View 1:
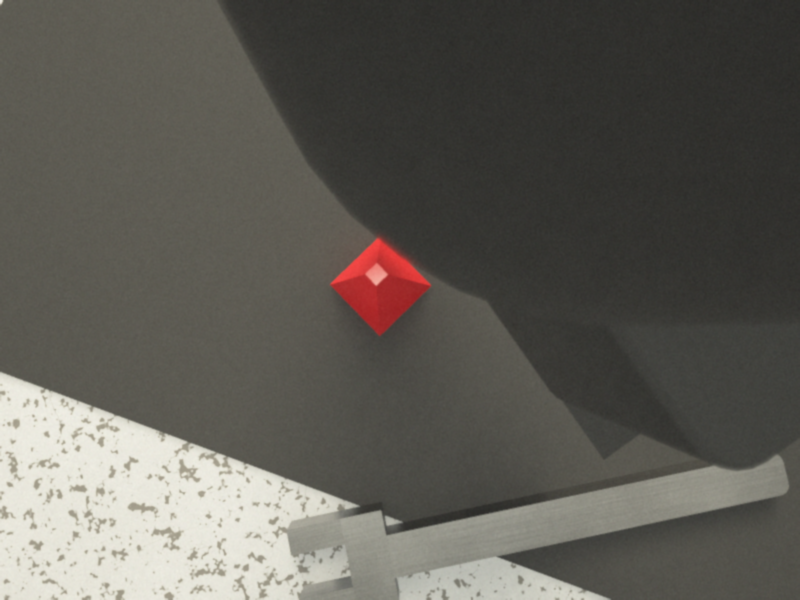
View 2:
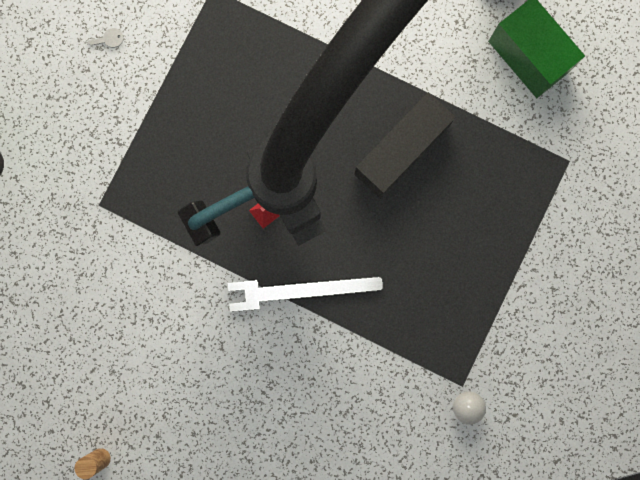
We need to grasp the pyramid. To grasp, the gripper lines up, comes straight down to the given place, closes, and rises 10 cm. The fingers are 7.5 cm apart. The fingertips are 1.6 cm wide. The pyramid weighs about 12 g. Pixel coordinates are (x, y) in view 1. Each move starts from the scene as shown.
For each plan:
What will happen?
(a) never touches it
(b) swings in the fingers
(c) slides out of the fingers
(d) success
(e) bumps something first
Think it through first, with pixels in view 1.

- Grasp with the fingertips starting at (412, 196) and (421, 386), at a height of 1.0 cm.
Way in: clear.
The fingers overlap it by 2.2 cm from their tips.
They meet a corner or a slope.
That's too steep for friction to hold.
Answer: c

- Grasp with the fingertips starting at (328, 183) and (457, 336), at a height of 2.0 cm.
Way in: clear.
The fingers overlap it by 1.8 cm from their tips.
Width at the pads: 1.6 cm
Once gripped, the pads press on it about 20° from head-on.
Weight: about 12 g
Center of mass: (379, 282), 0.5 cm horizontally from the middle of where it's gripped
The pads can hold that.
Answer: d

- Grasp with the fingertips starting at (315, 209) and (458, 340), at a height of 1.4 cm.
Way in: clear.
The fingers overlap it by 2.4 cm from their tips.
Width at the pads: 2.0 cm
Once gripped, the pads press on it about 20° from head-on.
Weight: about 12 g
Center of mass: (379, 282), 0.3 cm horizontally from the middle of where it's gripped
The pads can hold that.
Answer: d

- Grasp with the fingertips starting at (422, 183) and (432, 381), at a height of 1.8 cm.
Way in: clear.
The fingers overlap it by 0.6 cm from their tips.
They meet a corner or a slope.
That's too steep for friction to hold.
Answer: c

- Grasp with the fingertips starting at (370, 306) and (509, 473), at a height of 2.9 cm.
Way in: a finger hits the pyramid at (376, 285).
Answer: e

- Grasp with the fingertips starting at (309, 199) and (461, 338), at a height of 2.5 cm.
Way in: clear.
The fingers overlap it by 1.3 cm from their tips.
Width at the pads: 1.3 cm
Once gripped, the pads press on it about 20° from head-on.
Weight: about 12 g
Center of mass: (379, 282), 0.2 cm horizontally from the middle of where it's gripped
The pads can hold that.
Answer: d

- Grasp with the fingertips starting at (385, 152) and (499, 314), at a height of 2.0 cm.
Way in: clear.
Between the pads: nothing. They close 1.2 cm to the side of it.
Answer: a

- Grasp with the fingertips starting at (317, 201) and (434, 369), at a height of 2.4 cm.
Way in: clear.
The fingers overlap it by 1.5 cm from their tips.
Width at the pads: 1.5 cm
Once gripped, the pads press on it about 20° from head-on.
Weight: about 12 g
Center of mass: (379, 282), 0.1 cm horizontally from the middle of where it's gripped
The pads can hold that.
Answer: d
